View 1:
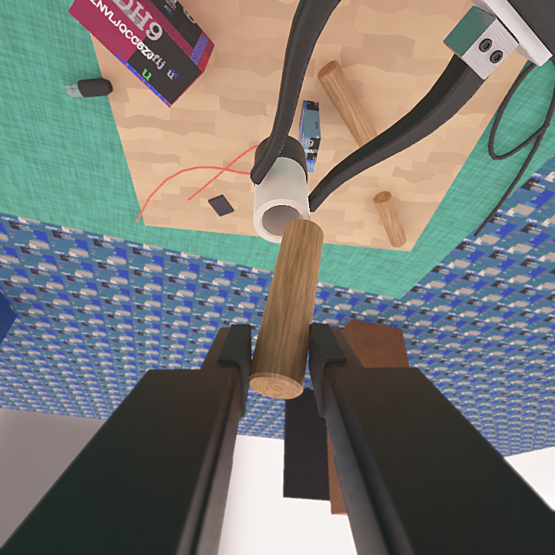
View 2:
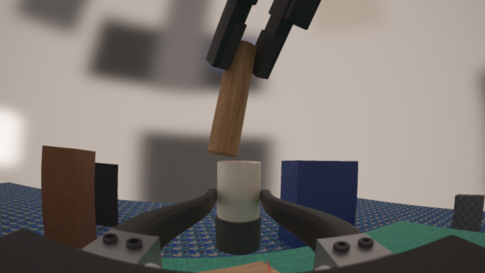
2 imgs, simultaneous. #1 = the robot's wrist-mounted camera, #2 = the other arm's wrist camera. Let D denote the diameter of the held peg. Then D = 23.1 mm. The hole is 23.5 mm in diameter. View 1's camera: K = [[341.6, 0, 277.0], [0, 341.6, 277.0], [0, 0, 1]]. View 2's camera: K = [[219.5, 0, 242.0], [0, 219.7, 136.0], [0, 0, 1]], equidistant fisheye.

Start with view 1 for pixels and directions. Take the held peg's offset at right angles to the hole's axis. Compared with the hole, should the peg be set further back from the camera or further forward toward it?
Further forward
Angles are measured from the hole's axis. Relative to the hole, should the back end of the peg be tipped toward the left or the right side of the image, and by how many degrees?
Toward the right side, 10.8 degrees
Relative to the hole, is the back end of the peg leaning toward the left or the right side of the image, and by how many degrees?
Toward the left side, 10.8 degrees
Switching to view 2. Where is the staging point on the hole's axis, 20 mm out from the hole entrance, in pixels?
[239, 135]
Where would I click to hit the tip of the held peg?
[222, 154]
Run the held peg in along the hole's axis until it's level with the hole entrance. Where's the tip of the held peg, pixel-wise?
[222, 161]
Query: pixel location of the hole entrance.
[239, 161]
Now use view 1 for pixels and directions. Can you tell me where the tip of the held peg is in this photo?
[303, 233]
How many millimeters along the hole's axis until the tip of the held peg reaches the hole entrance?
5.3 mm
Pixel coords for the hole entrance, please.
[281, 222]
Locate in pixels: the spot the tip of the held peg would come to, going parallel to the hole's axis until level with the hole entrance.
[303, 227]
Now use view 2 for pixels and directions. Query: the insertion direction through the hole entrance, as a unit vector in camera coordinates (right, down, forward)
[-0.02, 1.00, -0.06]
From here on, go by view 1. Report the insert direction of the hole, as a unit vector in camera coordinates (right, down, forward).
[-0.01, -0.76, 0.65]
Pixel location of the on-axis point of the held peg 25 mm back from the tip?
[297, 265]
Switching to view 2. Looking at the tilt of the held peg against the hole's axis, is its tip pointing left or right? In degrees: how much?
Left, 9.2 deg
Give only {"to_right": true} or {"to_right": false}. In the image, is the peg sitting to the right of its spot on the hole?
{"to_right": false}
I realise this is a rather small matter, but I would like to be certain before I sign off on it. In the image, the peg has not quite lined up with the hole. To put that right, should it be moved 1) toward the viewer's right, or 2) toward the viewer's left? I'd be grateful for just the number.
1
